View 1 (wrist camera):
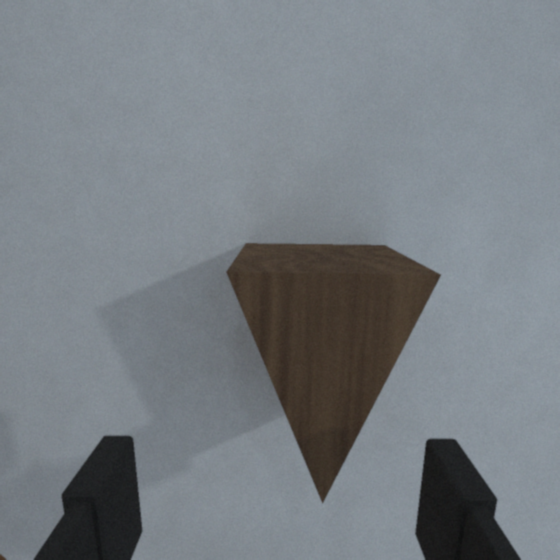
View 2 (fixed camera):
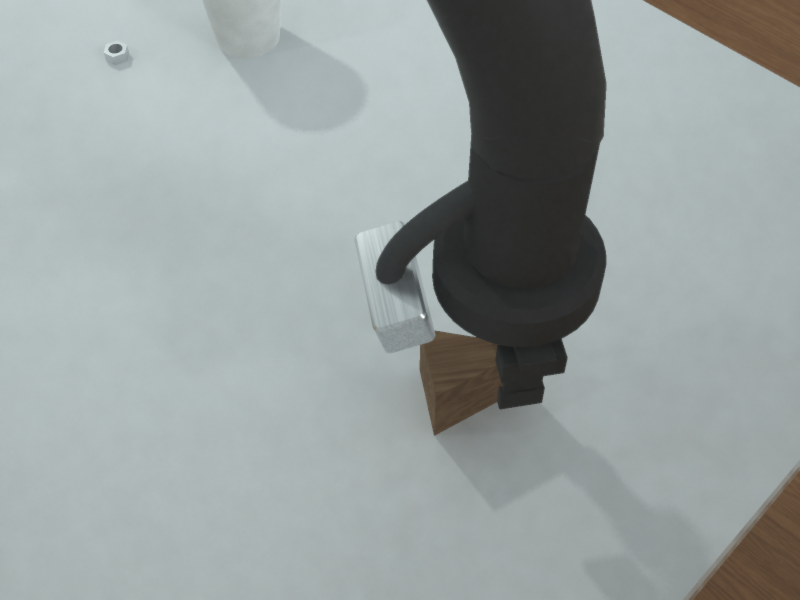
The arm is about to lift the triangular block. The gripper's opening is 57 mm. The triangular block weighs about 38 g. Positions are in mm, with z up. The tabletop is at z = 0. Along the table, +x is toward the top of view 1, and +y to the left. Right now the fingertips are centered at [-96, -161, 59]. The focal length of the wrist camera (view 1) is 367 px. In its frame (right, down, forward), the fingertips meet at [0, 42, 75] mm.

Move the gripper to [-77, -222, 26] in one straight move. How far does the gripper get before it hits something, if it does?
About 33 mm
